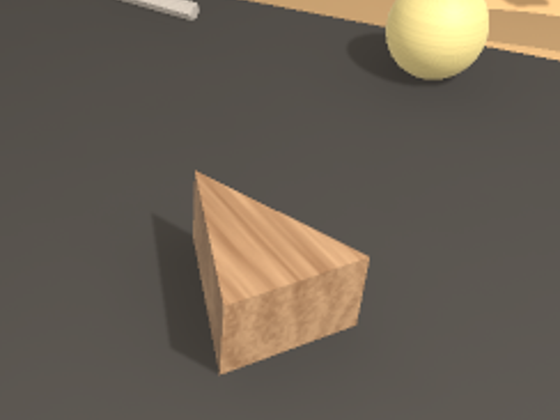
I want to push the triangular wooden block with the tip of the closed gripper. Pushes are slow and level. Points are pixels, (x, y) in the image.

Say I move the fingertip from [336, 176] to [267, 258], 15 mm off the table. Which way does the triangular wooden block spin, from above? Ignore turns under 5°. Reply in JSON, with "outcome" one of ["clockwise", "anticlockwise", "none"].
{"outcome": "none"}
